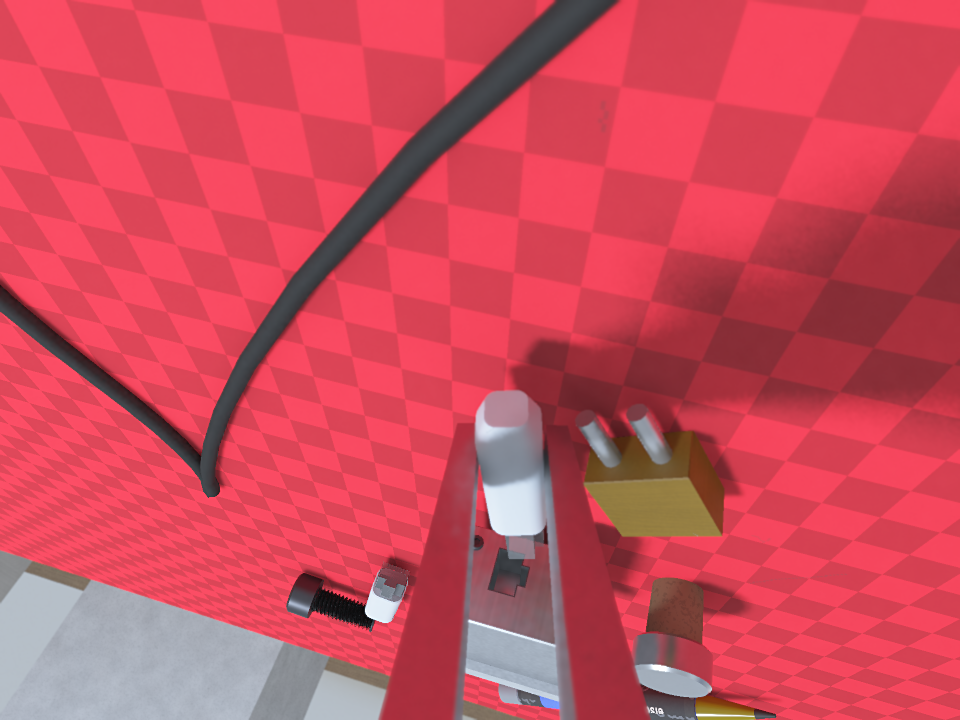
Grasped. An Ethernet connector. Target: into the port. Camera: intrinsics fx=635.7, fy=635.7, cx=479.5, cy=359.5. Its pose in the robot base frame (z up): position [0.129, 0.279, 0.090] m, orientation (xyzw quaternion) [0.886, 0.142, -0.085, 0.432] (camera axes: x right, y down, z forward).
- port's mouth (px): (506, 571)
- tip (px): (521, 537)
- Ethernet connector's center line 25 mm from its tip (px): (515, 488)
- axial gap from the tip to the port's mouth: 22.0 mm
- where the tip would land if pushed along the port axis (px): (519, 570)
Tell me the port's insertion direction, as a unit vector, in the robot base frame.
[0.20, -0.98, 0.00]
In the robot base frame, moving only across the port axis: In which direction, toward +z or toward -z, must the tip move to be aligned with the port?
+z
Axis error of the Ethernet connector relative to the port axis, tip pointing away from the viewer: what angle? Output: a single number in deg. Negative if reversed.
-1
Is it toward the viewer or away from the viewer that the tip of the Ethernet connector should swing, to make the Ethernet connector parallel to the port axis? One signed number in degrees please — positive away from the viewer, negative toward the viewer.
1
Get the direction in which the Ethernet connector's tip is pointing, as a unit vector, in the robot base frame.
[0.29, -0.96, 0.01]
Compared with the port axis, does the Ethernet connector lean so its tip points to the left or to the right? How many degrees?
right, 5 degrees
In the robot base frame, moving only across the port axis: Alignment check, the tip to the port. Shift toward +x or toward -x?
-x
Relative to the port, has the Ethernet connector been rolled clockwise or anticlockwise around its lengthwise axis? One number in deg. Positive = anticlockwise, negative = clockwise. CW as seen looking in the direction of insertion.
14
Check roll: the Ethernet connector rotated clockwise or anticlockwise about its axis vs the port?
anticlockwise
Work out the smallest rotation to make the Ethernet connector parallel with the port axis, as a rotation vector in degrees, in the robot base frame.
[0, 0, -5]
